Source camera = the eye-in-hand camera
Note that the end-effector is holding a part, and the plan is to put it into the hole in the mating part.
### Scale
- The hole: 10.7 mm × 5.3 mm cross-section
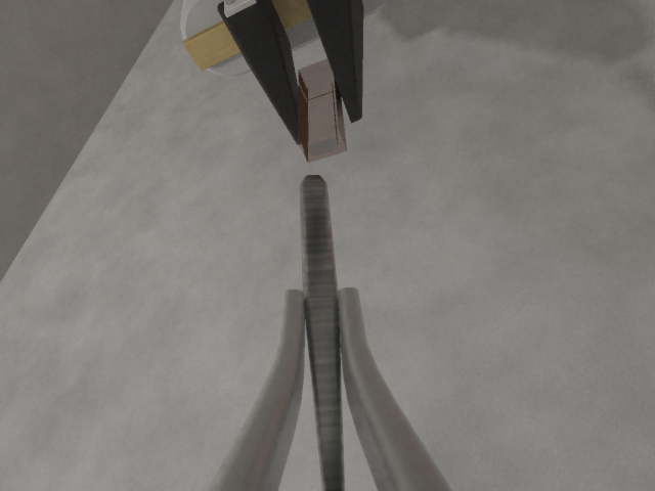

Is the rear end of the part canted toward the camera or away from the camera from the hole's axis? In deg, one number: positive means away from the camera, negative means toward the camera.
-1
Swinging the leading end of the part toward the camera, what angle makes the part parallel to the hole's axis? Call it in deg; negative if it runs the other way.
1
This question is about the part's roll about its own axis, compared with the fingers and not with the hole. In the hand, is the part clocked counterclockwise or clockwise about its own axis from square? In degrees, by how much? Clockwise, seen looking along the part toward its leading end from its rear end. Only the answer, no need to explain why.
0°
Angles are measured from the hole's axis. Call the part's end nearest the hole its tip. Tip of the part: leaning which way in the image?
Left
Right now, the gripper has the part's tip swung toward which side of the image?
Left
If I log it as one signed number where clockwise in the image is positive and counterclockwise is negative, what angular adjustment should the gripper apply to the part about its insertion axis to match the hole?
-20°
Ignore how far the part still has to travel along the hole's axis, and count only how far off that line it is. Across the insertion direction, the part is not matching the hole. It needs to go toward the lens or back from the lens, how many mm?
Toward the lens, 3.8 mm.
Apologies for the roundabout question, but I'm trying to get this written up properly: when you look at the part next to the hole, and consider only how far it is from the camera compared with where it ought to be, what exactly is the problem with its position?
It's too far from the camera
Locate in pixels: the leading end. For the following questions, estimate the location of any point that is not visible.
[312, 177]
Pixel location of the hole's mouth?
[322, 147]
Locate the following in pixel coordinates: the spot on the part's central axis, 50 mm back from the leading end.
[322, 317]
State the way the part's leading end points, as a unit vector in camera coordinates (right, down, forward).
[-0.07, -0.81, 0.59]
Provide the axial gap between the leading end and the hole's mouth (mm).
10.3 mm
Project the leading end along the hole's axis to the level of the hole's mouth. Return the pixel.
[312, 156]
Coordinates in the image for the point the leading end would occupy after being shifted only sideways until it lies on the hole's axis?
[323, 168]
